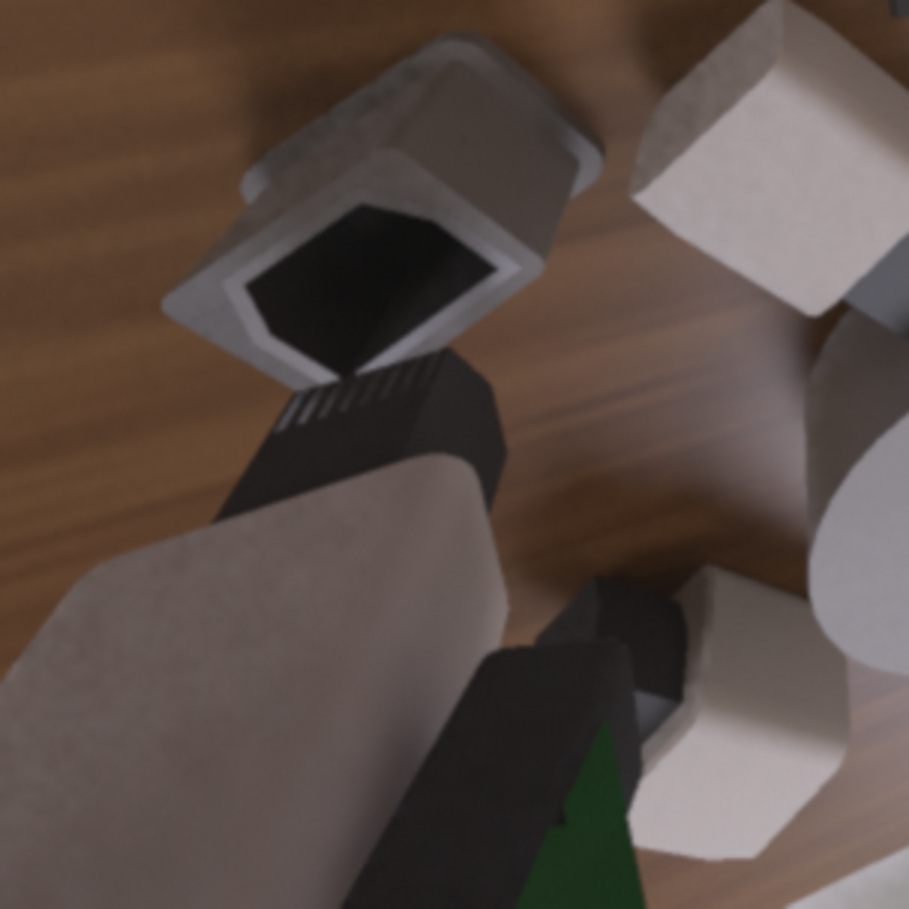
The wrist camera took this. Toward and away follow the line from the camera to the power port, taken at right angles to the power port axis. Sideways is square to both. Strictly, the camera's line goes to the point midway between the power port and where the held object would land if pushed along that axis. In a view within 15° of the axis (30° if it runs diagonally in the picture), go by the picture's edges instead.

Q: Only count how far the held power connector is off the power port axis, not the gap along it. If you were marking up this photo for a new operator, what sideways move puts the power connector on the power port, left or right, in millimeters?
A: Left, 7 mm
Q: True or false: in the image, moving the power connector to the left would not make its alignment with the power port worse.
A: True
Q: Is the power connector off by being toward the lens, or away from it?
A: Away from the lens, 6 mm.
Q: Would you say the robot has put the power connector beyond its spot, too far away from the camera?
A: Yes
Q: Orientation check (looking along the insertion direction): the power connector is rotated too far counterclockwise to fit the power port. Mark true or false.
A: False
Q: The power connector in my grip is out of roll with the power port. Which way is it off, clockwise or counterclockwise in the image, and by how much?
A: Clockwise, by 30°.
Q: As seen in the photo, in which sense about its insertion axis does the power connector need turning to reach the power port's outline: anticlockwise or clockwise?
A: anticlockwise
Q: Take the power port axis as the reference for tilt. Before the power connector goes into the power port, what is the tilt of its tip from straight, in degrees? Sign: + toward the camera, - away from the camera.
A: -6°
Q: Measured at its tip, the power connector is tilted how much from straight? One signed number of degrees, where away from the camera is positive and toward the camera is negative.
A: +6°
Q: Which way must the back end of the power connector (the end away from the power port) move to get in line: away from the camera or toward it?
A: Away from the camera
